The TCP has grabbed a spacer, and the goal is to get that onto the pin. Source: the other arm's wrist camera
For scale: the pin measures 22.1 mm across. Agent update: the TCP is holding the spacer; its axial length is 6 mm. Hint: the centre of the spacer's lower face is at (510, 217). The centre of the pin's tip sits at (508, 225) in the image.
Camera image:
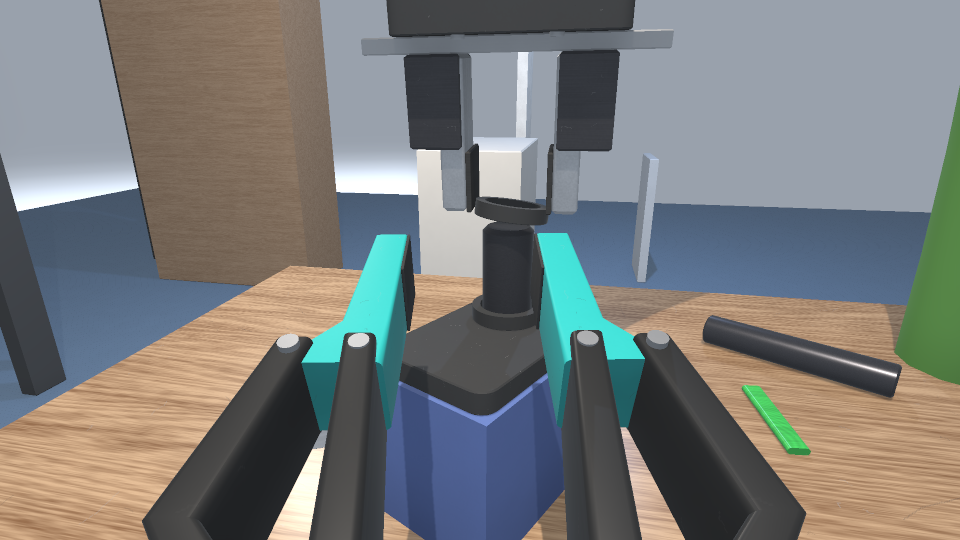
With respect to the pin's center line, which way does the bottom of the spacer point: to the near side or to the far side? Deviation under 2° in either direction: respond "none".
Near side
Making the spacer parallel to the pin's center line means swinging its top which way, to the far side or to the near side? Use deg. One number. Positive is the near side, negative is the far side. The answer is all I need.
4
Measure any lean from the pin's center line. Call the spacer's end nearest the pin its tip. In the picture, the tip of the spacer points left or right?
left
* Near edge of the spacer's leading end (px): (511, 223)
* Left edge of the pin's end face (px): (487, 225)
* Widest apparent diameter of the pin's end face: 42 px
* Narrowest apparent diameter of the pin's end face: 10 px
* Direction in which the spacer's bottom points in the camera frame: [-0.13, 0.96, 0.26]
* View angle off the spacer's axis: 82°
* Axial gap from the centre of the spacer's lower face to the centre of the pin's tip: 3.5 mm
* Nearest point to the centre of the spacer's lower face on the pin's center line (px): (508, 217)
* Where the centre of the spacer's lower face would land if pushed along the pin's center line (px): (510, 225)
